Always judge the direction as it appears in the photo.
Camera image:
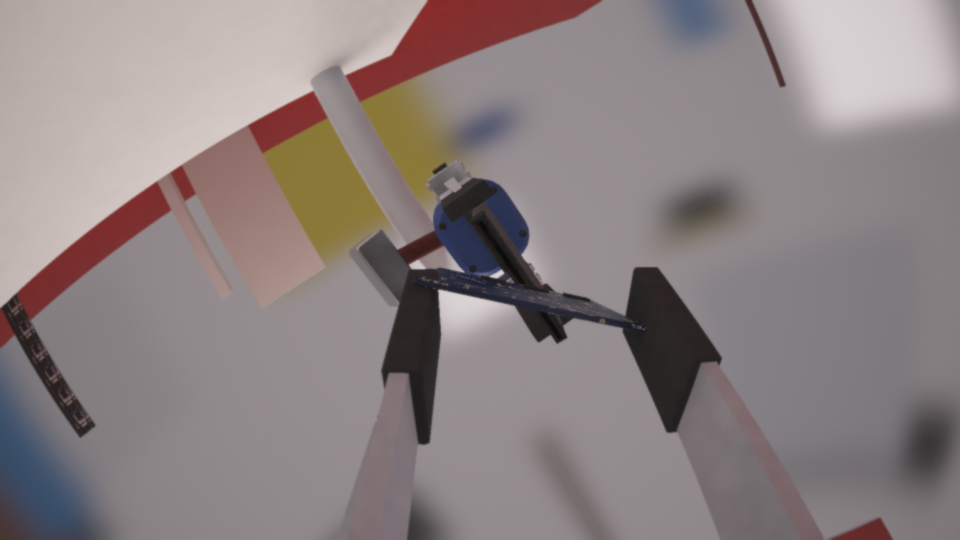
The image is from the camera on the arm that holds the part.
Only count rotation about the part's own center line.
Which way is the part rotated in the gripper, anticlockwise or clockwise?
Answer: Clockwise
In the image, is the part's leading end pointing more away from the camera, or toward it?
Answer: Away
